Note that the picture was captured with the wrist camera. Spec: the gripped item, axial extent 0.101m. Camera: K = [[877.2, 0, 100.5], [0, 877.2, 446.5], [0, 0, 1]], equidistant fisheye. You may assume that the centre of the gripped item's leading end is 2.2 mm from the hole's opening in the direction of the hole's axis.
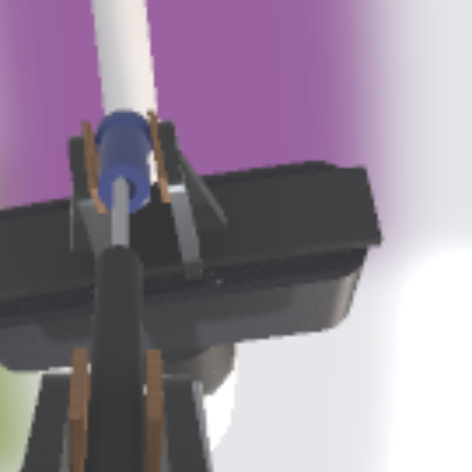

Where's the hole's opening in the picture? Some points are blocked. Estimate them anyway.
(124,189)
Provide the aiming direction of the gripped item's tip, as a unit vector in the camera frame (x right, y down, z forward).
[0.03, -0.65, 0.76]
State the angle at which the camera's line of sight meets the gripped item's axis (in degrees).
23°
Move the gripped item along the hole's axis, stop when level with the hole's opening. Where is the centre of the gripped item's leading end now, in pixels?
(120,172)
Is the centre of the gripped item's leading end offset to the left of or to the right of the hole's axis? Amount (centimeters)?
Left, 0.08 cm
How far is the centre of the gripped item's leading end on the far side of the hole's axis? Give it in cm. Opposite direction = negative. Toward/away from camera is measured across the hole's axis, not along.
-0.41
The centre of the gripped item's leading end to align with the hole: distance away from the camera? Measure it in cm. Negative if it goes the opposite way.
0.41
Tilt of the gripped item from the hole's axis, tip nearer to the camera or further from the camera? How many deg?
0°
